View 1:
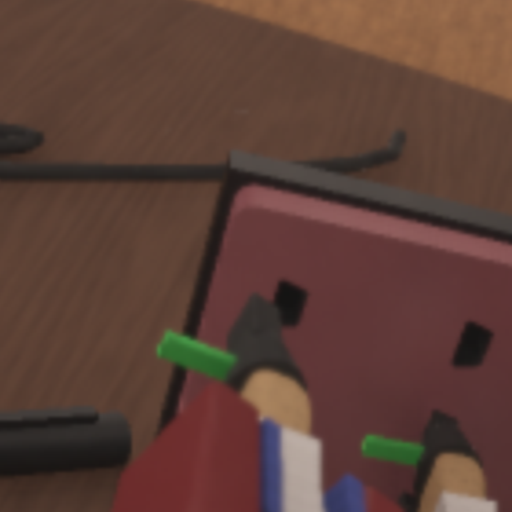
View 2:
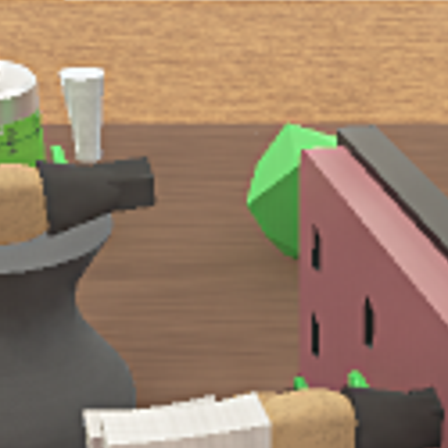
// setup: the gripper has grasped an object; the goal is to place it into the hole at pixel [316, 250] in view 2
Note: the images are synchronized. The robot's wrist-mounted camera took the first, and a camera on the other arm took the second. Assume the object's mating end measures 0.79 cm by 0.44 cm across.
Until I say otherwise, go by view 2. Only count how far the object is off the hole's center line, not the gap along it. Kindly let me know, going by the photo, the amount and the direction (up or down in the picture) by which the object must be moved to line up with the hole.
Down, 12.8 mm
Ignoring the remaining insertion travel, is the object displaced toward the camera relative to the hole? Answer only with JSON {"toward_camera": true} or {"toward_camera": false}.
{"toward_camera": false}
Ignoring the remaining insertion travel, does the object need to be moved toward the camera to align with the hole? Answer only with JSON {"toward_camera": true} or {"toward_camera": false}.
{"toward_camera": true}
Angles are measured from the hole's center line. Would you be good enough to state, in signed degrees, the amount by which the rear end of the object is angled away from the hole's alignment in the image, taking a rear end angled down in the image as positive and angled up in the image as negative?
+3°
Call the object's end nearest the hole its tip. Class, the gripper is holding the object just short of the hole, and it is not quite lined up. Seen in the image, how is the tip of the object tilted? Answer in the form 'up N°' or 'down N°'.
up 3°
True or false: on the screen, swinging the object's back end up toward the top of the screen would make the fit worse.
False
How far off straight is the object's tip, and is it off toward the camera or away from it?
2°, away from the camera
